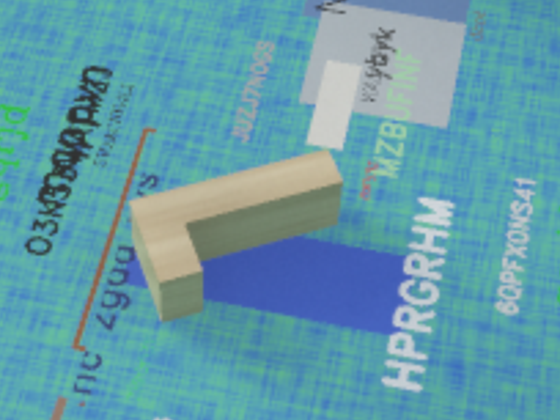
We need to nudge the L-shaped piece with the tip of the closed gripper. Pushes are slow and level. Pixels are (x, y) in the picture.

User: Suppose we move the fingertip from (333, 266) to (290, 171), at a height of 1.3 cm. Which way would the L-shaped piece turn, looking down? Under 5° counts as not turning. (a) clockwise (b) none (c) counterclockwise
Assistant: c
